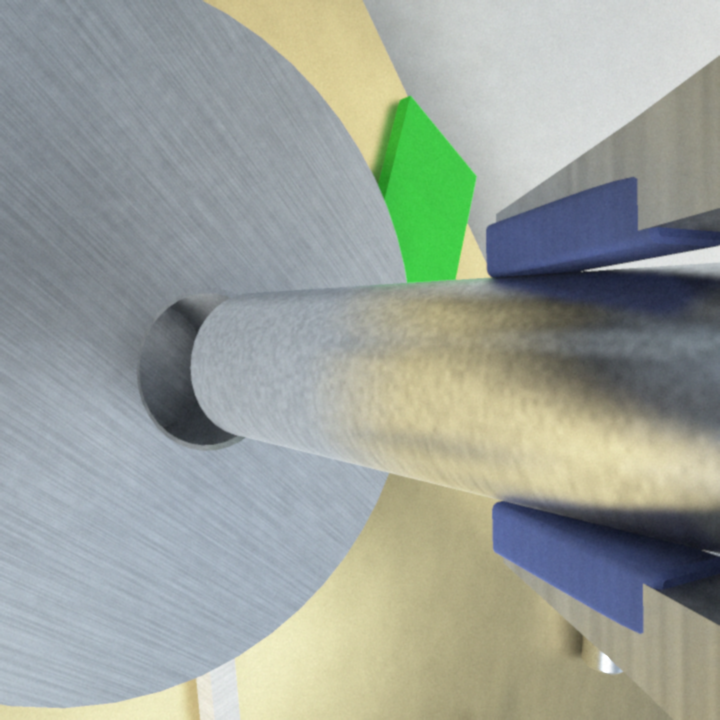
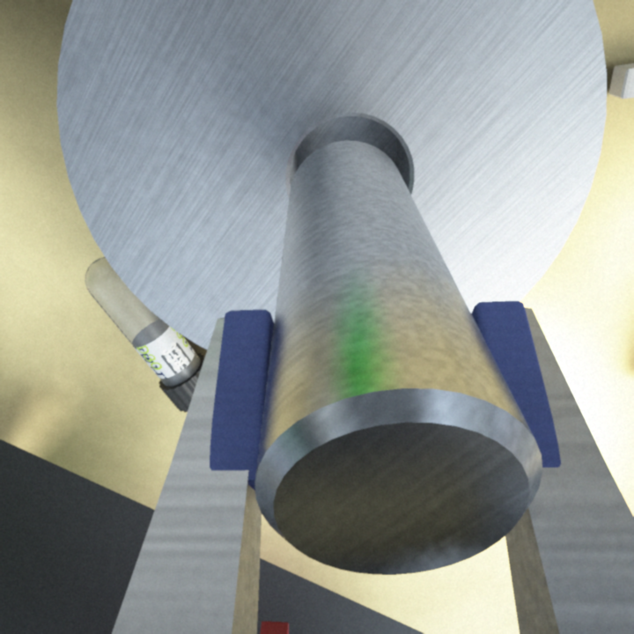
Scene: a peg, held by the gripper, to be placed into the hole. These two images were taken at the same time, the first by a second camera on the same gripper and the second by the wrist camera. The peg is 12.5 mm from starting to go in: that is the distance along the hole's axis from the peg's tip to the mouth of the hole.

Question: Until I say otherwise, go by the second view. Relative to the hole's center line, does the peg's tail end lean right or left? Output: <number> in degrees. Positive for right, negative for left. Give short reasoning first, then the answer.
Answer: Tip at (346, 197)
50 mm back along its center line: (363, 300)
If it were straight, that would be at (353, 298)
The difference has a component of 10.4 px right
At about 5.96 px/mm, that's 10.4 / 5.96 = 1.7 mm
Its tail end leans asin(1.7 / 50) = 2° that way, so its tip points left
So: 2
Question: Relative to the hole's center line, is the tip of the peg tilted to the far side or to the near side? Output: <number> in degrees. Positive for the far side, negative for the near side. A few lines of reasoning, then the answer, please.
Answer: If it were straight, the peg would be seen about 19° from end-on
It's seen about 20° from end-on
Its tail end leans 20 - 19 = 1° to the far side, so its tip points to the near side
So: -1
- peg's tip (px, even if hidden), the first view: (249, 364)
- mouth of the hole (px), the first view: (216, 369)
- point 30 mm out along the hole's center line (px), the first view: (307, 372)
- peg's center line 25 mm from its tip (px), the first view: (335, 371)
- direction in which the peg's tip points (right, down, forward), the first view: [-0.74, -0.05, 0.67]
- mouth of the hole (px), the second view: (349, 181)
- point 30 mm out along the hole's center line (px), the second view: (353, 223)
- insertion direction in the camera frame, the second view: [0.03, -0.56, 0.83]
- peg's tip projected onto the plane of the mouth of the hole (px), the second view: (345, 181)
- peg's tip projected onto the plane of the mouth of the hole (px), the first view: (216, 363)
